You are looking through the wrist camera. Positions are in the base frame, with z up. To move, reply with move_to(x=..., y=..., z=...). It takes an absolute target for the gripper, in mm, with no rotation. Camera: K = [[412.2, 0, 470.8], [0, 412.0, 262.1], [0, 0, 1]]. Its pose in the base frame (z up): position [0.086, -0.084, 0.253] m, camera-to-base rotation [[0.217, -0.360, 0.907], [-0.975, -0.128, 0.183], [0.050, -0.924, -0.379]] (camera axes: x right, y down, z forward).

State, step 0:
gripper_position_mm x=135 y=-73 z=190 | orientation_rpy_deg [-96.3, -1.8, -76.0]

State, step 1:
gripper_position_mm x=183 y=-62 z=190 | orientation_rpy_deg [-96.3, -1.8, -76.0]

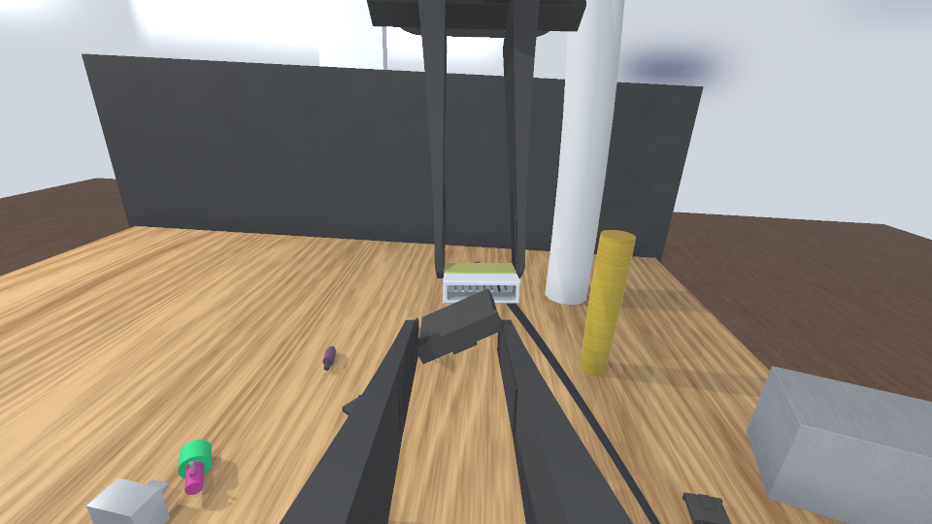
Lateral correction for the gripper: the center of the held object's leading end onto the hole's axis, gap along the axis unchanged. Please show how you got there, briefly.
Now at x=183 y=-62 z=190
Move by x=2 y=-8 z=2
x: 183 + 2 = 185
y: -62 - 8 = -70
z: 190 + 2 = 192
So: move_to(x=185, y=-70, z=192)
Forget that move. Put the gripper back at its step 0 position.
move_to(x=135, y=-73, z=190)
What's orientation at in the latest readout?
[-96.3, -1.8, -76.0]
